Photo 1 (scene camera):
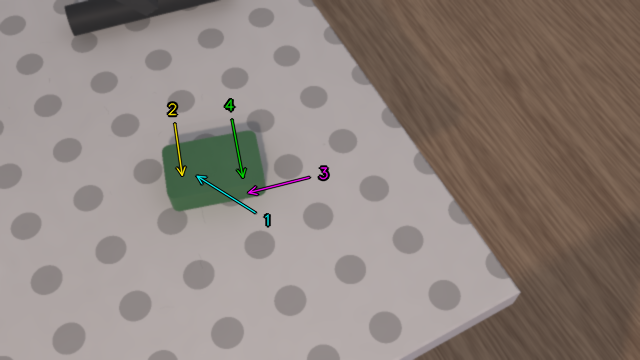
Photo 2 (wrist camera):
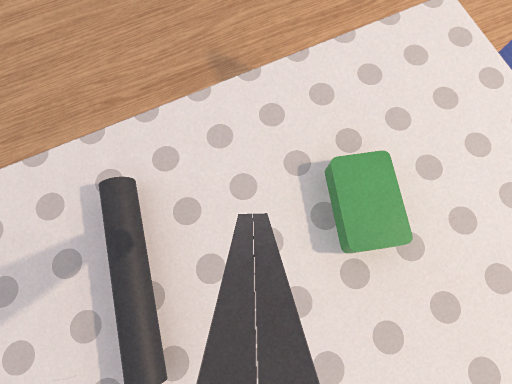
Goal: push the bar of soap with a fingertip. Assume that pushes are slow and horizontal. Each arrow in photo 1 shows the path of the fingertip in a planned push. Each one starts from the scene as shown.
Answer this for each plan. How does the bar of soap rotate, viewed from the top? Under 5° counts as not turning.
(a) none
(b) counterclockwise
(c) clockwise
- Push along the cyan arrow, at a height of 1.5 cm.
c
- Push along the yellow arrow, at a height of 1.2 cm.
b
